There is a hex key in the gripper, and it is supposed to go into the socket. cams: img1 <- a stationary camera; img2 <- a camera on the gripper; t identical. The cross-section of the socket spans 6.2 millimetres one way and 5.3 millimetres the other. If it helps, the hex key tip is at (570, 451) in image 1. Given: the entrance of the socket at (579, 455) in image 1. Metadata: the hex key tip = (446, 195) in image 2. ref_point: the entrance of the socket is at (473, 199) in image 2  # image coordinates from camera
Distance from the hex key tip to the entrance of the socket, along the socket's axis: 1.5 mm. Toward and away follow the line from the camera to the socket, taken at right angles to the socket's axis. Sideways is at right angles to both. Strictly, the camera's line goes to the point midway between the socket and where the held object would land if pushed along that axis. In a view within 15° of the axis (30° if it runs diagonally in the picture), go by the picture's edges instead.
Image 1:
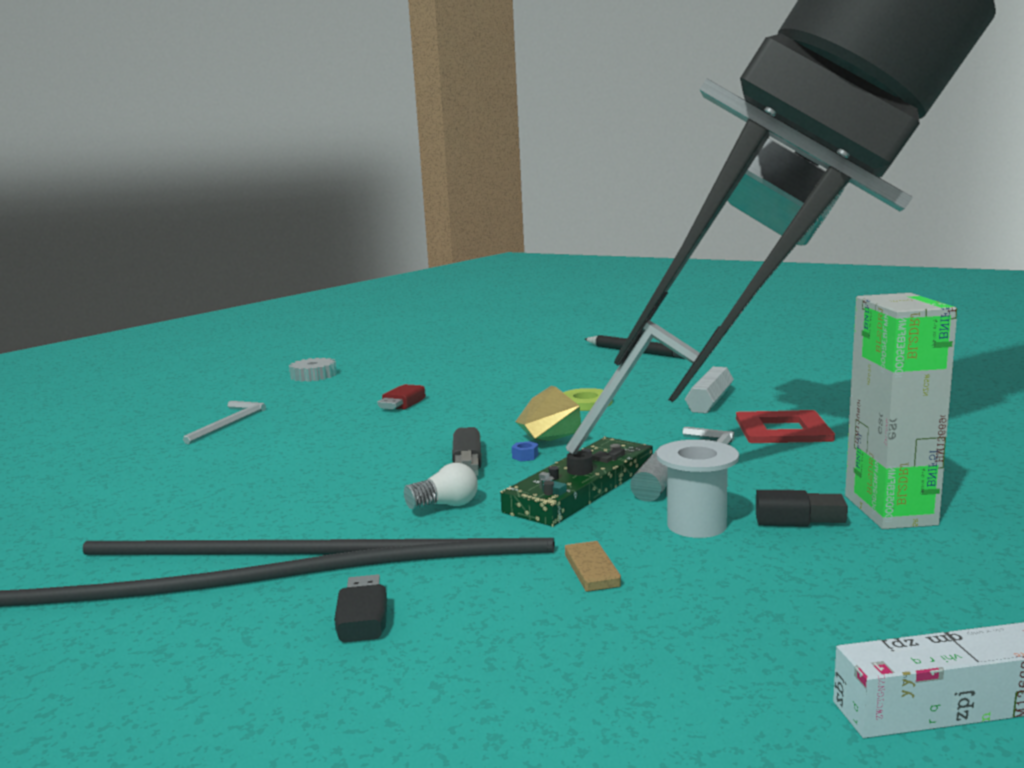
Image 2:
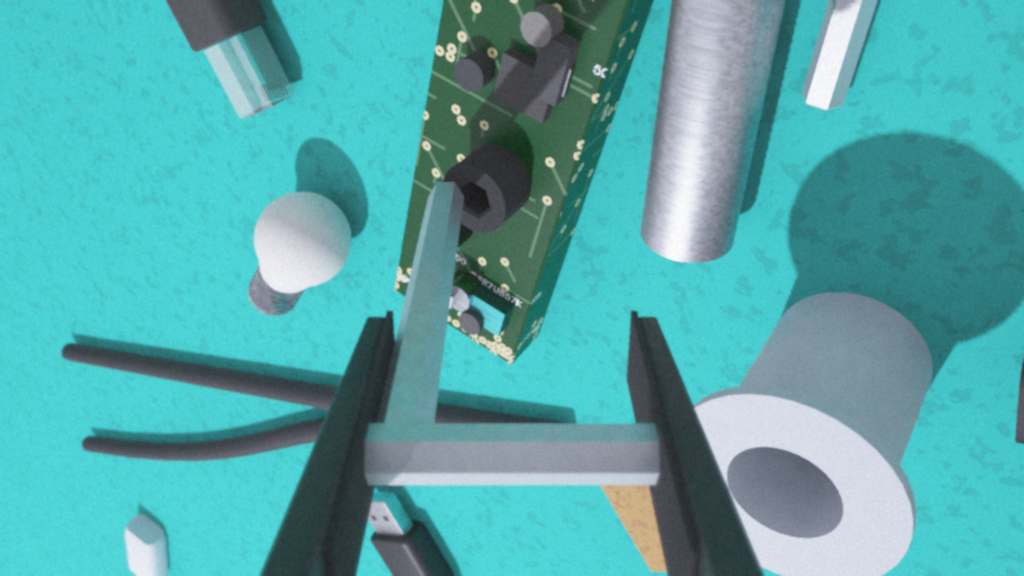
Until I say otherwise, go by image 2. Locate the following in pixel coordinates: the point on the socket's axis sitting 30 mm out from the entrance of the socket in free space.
(356, 293)
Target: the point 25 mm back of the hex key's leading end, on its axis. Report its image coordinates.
(435, 258)
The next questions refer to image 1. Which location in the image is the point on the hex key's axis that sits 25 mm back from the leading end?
(598, 409)
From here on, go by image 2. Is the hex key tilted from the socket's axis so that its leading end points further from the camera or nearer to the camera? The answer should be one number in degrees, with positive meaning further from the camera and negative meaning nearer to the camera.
31
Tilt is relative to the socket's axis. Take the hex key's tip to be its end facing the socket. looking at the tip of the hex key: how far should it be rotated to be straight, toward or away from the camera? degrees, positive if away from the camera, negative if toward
-31°
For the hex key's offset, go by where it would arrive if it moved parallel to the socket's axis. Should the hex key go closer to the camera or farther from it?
Closer
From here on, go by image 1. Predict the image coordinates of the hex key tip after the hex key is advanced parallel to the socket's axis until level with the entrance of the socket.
(570, 454)
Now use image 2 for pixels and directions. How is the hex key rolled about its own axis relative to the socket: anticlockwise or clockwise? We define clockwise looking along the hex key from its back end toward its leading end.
anticlockwise
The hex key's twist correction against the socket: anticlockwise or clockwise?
The twist correction is clockwise.
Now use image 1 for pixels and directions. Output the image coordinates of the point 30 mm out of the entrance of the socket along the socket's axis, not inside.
(577, 395)
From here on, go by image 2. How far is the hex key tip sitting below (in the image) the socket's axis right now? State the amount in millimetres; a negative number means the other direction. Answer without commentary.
-3.2
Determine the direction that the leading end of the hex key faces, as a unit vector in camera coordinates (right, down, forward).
[0.00, -0.44, 0.90]
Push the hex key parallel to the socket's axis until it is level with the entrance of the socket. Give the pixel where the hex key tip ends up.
(451, 191)
